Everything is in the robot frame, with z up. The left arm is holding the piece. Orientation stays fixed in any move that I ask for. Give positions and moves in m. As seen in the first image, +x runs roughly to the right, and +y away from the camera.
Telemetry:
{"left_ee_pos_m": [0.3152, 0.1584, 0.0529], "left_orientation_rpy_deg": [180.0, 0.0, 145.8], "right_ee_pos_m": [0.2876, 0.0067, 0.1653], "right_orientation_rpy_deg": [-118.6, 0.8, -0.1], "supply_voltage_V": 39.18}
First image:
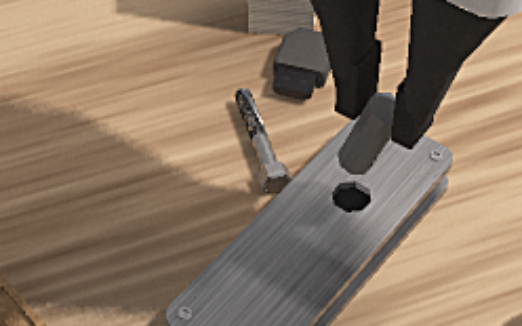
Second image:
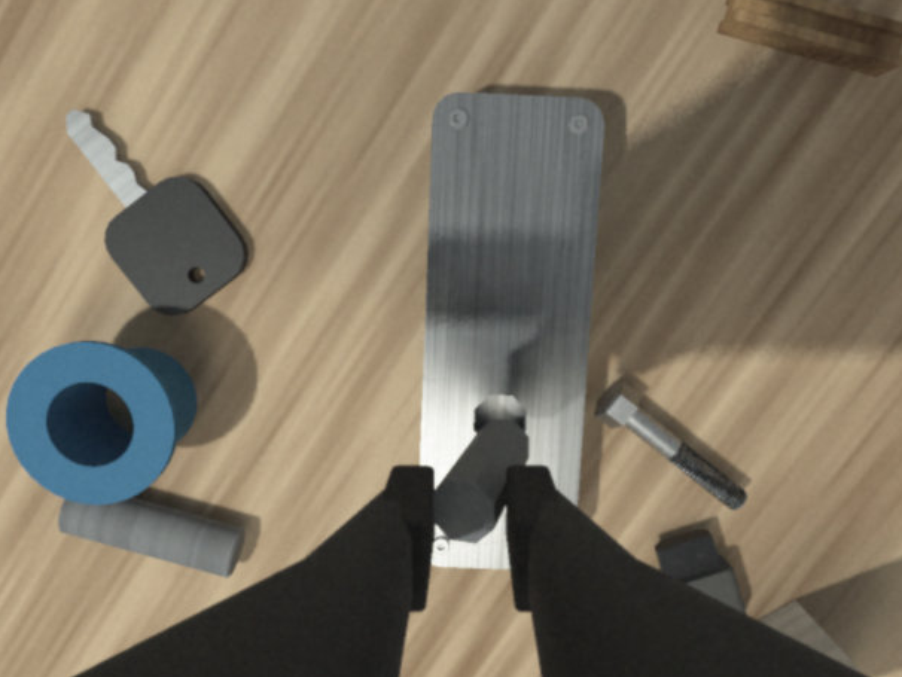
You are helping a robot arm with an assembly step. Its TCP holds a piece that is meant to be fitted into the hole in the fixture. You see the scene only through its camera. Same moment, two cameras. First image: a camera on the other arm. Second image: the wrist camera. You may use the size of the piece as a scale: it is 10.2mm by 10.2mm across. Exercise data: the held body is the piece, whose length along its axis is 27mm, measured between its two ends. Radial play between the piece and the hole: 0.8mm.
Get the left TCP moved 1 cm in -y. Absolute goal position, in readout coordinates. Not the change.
[0.3152, 0.1484, 0.0529]
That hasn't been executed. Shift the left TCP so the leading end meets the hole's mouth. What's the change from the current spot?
[0.0000, 0.0005, -0.0180]
